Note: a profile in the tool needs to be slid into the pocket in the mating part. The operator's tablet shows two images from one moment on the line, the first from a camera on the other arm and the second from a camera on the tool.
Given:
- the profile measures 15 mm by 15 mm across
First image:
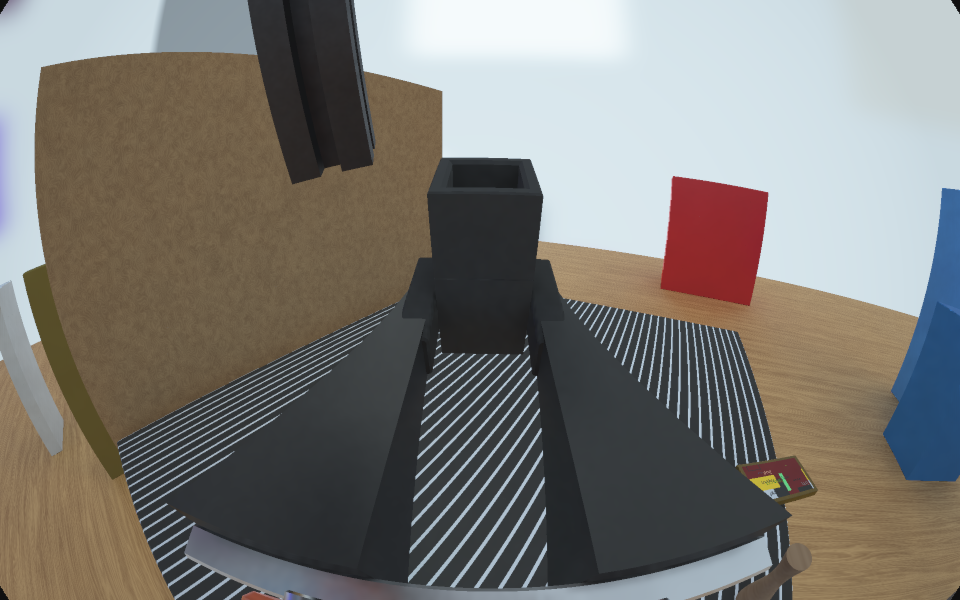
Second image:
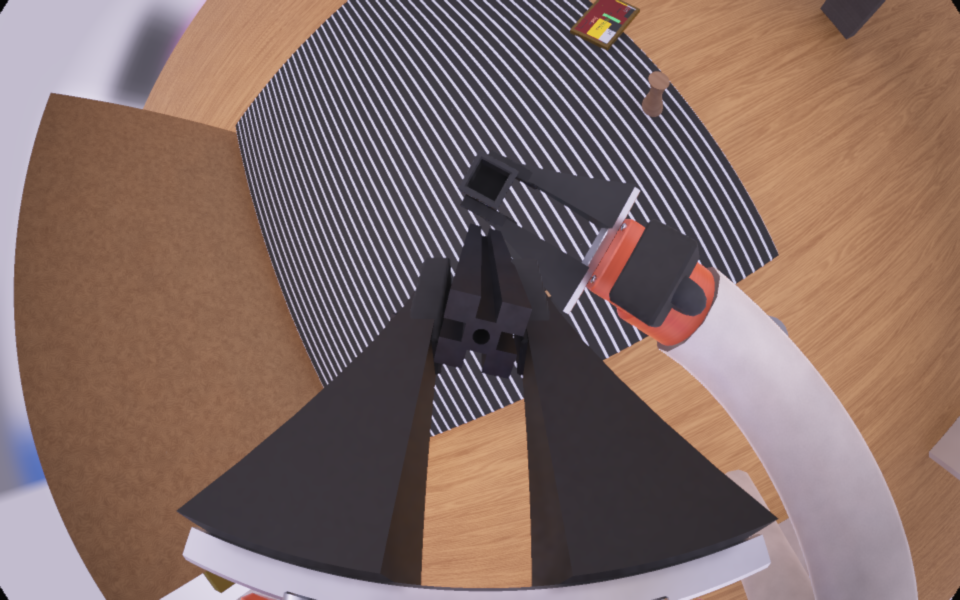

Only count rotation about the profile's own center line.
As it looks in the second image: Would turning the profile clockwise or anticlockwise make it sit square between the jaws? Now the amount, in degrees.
Anticlockwise, 13.7 degrees
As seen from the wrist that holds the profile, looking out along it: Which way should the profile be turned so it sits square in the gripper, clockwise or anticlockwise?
Anticlockwise
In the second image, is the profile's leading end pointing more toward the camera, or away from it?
Away
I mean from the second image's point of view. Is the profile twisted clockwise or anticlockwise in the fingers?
Clockwise
